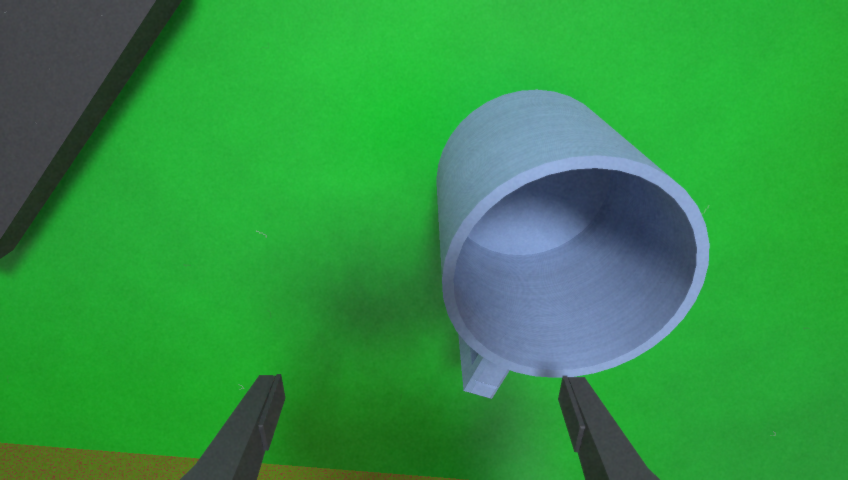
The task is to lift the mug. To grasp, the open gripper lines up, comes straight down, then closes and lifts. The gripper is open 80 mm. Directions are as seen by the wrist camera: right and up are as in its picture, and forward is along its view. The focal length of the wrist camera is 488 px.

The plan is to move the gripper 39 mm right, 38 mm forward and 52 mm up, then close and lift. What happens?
A finger hits the mug on the way in.
